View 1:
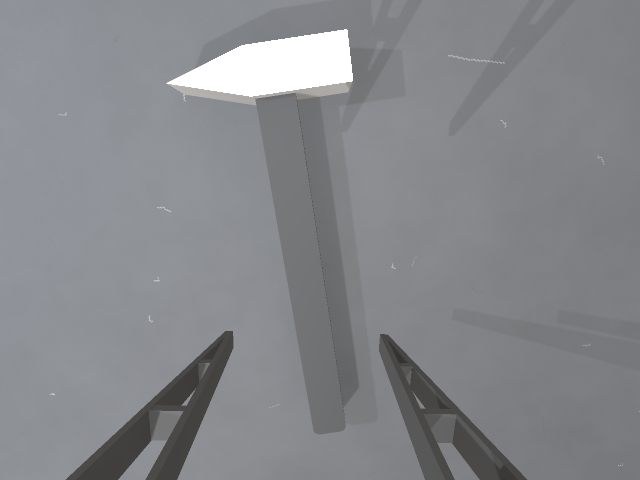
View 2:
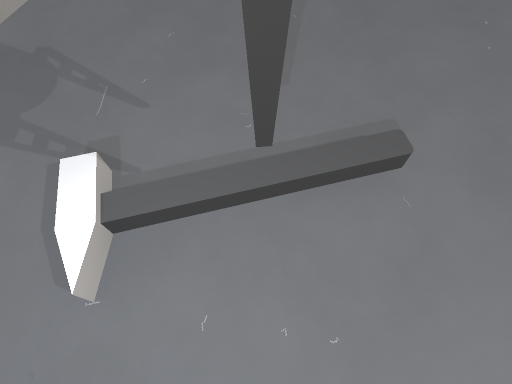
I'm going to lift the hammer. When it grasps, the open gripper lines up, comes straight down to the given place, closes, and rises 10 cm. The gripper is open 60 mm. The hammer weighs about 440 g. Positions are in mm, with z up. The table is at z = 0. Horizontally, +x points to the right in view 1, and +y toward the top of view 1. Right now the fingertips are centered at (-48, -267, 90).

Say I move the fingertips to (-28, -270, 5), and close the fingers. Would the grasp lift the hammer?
No

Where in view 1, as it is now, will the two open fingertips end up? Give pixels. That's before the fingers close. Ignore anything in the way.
(294, 279) and (383, 281)
